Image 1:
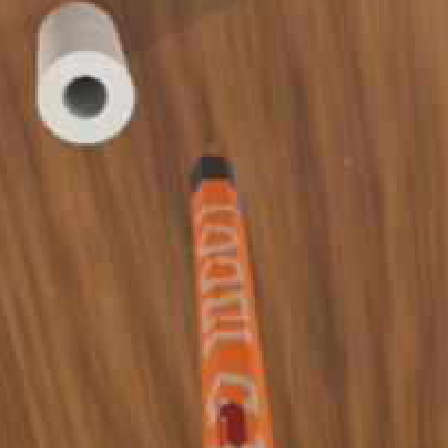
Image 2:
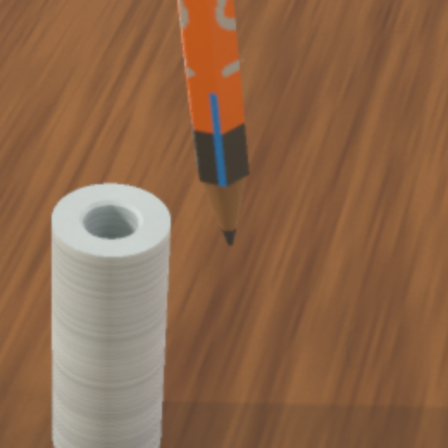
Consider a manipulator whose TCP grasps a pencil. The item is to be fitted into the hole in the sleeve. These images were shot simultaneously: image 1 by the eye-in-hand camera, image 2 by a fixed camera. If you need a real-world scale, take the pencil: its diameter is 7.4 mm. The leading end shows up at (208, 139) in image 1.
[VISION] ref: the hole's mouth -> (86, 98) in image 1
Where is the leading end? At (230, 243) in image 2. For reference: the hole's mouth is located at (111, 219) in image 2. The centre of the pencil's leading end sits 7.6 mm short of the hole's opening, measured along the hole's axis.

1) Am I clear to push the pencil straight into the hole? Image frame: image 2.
Not yet. Swing the pencil's rear end 8° right and 3° farther from the camera, pivoting on its leading end. Shift the pencil 16.6 mm left and 13.8 mm farther from the camera. Then guide it straight in.
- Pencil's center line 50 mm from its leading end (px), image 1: (225, 299)
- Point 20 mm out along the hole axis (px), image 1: (91, 134)
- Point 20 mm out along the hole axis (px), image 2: (113, 104)
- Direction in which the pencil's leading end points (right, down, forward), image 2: [0.18, 0.77, 0.62]
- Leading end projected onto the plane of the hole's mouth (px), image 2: (227, 287)
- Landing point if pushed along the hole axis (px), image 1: (202, 125)
